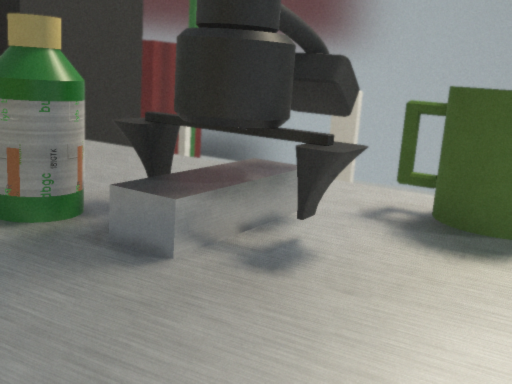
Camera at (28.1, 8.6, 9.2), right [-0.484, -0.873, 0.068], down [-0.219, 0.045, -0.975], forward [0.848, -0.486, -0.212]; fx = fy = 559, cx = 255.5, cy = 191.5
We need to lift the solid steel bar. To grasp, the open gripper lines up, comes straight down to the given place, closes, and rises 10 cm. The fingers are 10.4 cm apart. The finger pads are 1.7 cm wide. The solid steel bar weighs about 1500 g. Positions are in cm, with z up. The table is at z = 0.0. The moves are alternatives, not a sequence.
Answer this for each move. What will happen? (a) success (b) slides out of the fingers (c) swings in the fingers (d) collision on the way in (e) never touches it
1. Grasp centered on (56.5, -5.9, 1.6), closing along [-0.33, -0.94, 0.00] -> b
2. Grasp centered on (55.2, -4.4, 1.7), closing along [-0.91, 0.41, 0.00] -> d
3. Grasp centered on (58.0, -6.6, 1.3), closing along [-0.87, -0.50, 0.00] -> a
